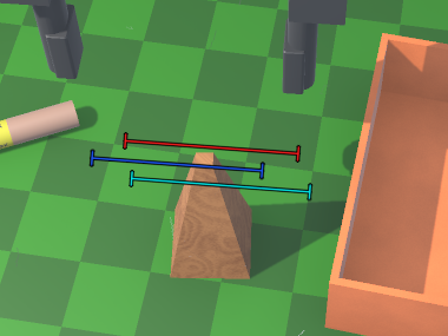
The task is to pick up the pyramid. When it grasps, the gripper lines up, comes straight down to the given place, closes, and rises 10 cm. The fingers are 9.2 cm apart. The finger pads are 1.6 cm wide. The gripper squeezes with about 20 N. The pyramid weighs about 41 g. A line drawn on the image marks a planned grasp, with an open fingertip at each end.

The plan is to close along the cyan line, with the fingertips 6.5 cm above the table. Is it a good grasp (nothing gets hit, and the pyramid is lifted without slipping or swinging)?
Yes
